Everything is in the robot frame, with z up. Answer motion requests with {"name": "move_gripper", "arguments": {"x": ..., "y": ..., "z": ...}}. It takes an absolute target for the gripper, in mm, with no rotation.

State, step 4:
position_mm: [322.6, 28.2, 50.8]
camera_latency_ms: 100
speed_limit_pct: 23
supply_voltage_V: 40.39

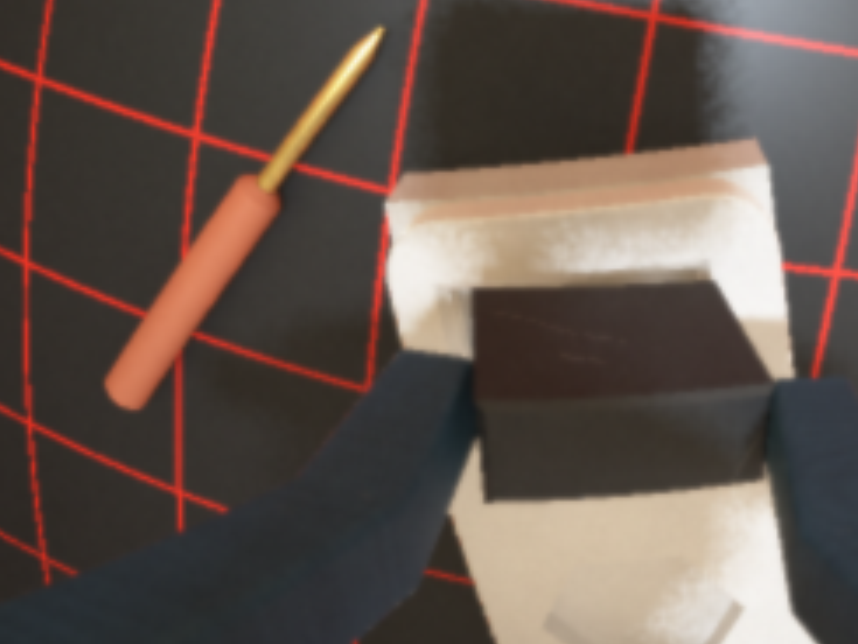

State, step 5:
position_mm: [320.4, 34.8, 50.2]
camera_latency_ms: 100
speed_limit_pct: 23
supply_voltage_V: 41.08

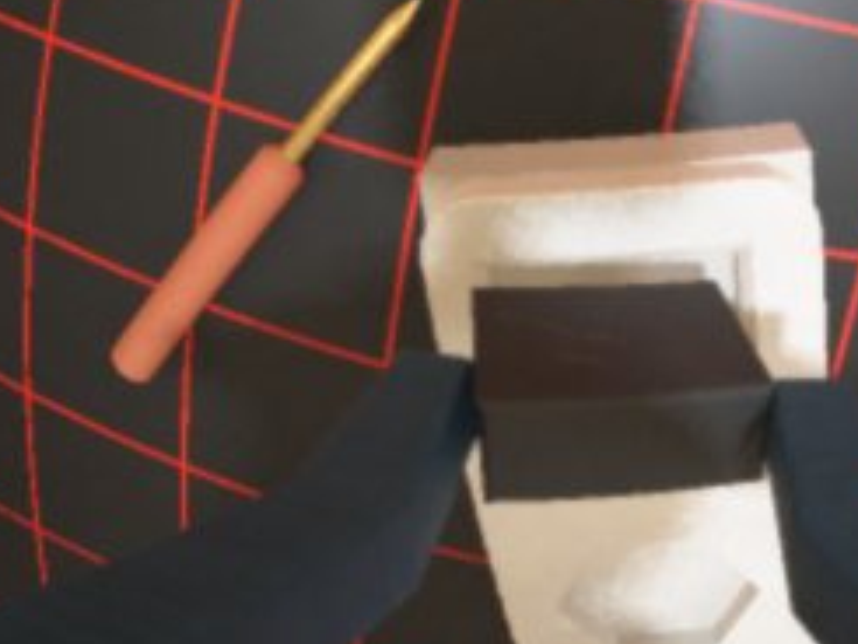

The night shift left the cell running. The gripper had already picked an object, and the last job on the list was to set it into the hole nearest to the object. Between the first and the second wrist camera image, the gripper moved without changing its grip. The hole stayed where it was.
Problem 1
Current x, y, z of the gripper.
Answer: [320.4, 34.8, 50.2]
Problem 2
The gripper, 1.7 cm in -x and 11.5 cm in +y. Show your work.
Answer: Now at [320.4, 34.8, 50.2]
Move by [-17.0, 115.0, 0.0]
x: 320.4 - 17.0 = 303.4
y: 34.8 + 115.0 = 149.8
z: 50.2 + 0.0 = 50.2
Final answer: {"name": "move_gripper", "arguments": {"x": 303.4, "y": 149.8, "z": 50.2}}
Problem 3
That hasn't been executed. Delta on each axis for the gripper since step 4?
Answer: [-2.2, 6.6, -0.6]
